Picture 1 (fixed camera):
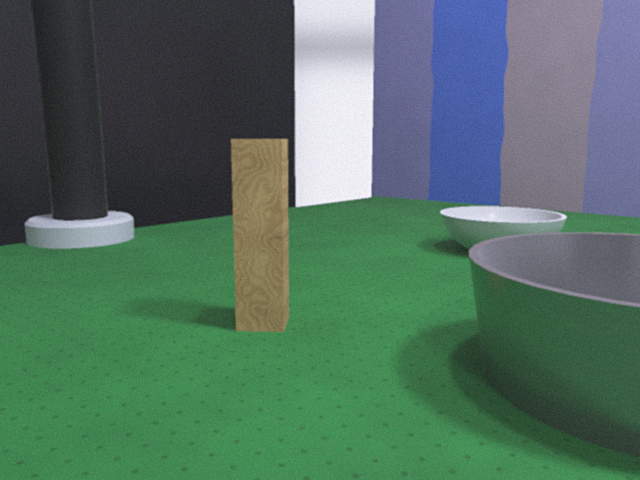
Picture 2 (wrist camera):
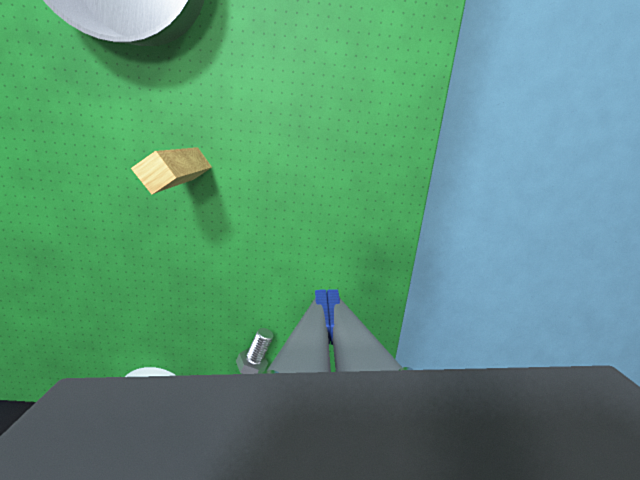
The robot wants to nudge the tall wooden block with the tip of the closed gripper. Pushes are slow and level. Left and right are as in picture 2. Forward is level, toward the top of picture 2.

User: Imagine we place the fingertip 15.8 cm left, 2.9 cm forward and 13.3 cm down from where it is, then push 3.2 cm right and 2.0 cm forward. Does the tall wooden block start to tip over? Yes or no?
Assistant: Yes
